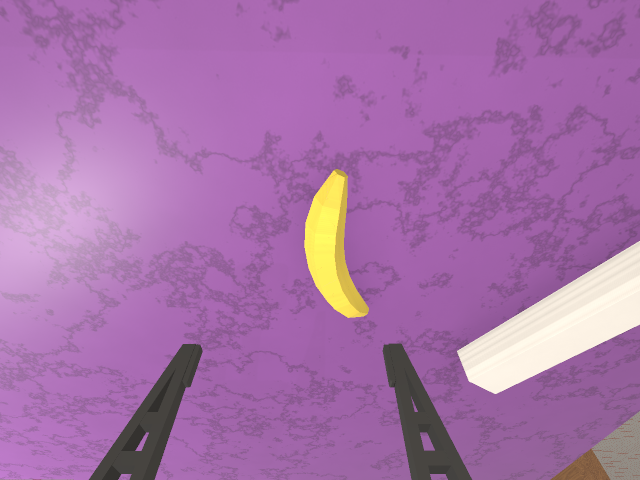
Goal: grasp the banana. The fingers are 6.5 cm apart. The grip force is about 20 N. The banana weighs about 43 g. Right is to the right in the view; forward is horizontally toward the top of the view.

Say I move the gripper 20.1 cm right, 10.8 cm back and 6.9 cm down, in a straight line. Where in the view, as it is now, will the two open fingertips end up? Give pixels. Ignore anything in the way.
[533, 353] and [621, 353]

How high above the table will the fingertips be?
4.2 cm

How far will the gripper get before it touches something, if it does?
All the way

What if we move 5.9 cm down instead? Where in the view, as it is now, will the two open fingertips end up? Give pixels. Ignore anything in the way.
[236, 247] and [364, 246]

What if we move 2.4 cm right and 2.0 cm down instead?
[276, 305] and [434, 305]
